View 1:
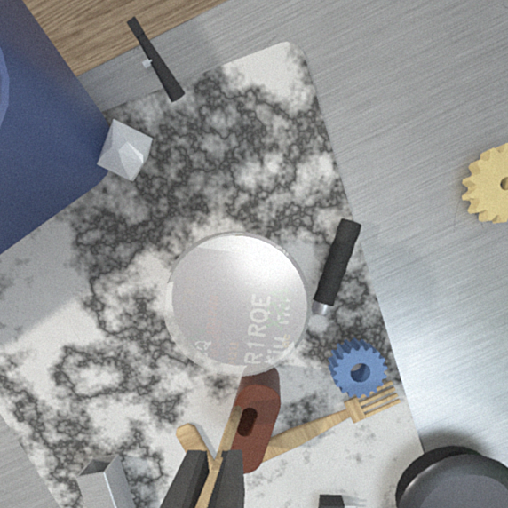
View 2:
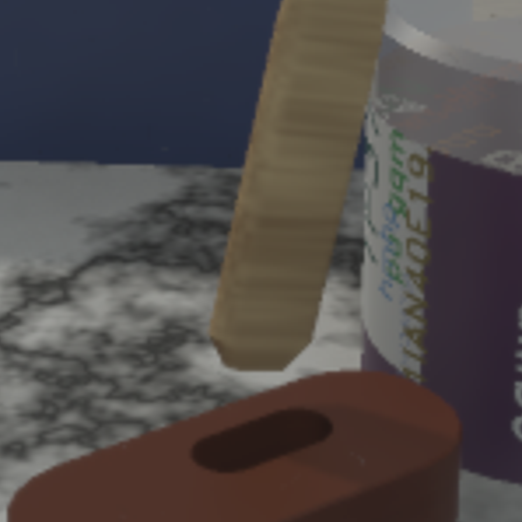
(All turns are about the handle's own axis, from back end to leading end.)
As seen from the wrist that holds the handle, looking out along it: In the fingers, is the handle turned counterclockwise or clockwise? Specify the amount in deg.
clockwise, 17°

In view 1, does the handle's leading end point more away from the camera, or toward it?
away
